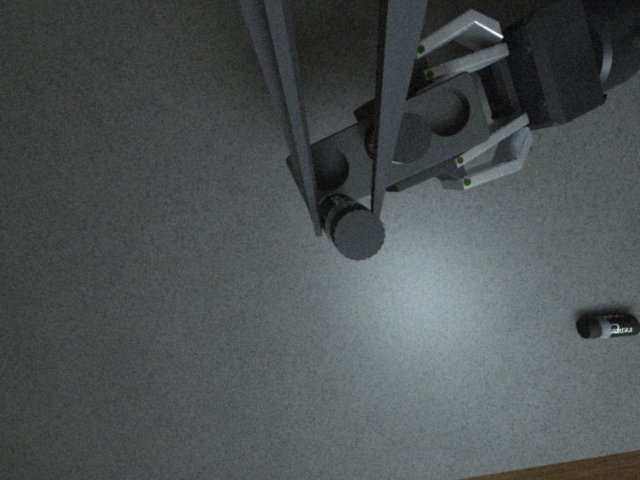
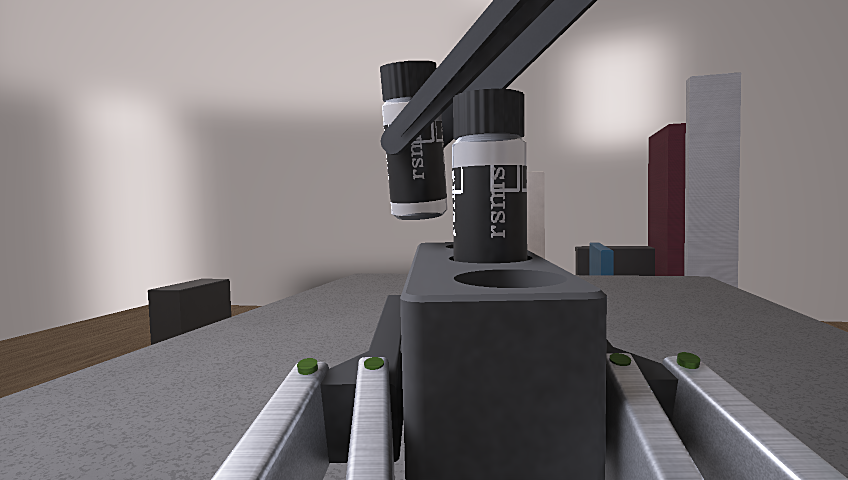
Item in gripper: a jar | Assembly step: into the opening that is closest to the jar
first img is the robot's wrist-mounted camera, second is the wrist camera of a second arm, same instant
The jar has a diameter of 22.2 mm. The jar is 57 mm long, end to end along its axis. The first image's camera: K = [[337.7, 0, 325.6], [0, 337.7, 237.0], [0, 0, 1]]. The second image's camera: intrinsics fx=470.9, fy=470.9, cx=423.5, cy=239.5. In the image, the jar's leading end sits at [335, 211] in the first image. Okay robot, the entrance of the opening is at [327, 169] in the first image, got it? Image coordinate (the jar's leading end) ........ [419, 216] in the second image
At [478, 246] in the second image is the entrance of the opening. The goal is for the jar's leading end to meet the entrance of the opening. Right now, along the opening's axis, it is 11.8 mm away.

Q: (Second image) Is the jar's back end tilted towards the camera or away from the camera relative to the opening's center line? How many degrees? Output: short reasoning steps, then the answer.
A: If it were straight, the jar would be seen about 88° from end-on
It's seen about 81° from end-on
Its back end leans 88 - 81 = 7° towards the camera, so its leading end points away from the camera
=> towards, 7 degrees
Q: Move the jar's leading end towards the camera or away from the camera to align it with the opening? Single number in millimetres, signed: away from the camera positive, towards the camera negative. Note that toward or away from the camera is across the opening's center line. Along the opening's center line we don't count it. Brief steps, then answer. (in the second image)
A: Leading end at [419, 216], opening at [478, 246]
Gap along the axis ≈ 11.8 mm
Pushed straight in, it lands at [420, 245]
Its miss has a component of 1.3 px away from the camera
Scale that way ≈ 0.25 px/mm
Offset = 1.3 / 0.25 = 5.2 mm
=> -5.2
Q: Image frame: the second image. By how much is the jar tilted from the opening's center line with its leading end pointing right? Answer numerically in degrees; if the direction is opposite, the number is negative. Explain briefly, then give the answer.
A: Leading end at [419, 216]
50 mm back along its center line: [409, 84]
If it were straight, that would be at [416, 87]
The difference has a component of 6.2 px left
At about 2.62 px/mm, that's 6.2 / 2.62 = 2.4 mm
Its back end leans asin(2.4 / 50) = 3° that way, so its leading end points right
=> 3
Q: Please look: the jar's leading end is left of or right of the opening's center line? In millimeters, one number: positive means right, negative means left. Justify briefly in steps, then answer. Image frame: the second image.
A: Leading end at [419, 216], opening at [478, 246]
Gap along the axis ≈ 11.8 mm
Pushed straight in, it lands at [420, 245]
Its miss has a component of 57.9 px left
Scale that way ≈ 2.55 px/mm
Offset = 57.9 / 2.55 = 22.7 mm
=> -22.7
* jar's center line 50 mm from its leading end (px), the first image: [356, 231]
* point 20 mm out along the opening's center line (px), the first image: [328, 171]
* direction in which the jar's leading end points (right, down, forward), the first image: [-0.15, -0.24, 0.96]
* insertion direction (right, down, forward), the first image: [-0.02, -0.24, 0.97]
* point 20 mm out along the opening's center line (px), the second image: [477, 193]
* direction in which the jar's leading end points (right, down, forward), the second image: [0.08, 0.98, 0.20]
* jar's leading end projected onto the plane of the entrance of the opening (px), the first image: [334, 208]
